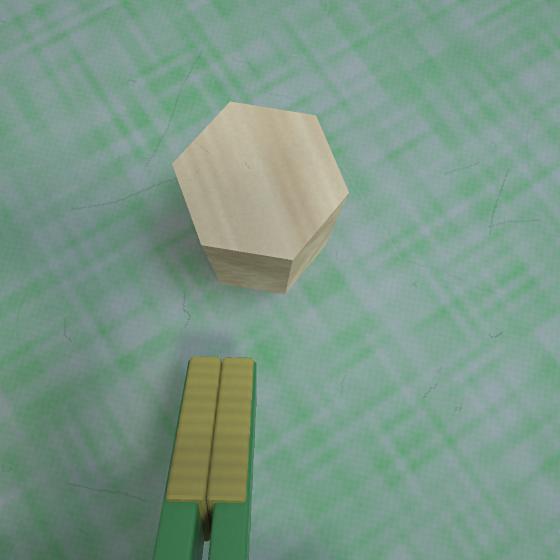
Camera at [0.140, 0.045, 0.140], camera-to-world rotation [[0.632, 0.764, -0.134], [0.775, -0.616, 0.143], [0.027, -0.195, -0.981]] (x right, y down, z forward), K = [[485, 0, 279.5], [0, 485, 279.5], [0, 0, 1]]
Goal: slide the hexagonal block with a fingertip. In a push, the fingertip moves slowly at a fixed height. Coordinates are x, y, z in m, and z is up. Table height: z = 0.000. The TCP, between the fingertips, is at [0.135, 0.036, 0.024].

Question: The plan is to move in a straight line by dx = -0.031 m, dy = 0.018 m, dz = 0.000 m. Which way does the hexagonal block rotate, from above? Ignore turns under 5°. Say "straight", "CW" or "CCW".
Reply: CW

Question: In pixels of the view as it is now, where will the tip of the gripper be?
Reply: [205, 238]

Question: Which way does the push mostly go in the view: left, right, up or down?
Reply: up

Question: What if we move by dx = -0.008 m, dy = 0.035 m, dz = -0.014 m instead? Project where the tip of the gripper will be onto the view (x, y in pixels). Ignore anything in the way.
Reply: [309, 278]

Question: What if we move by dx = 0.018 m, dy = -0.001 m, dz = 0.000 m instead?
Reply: [268, 448]
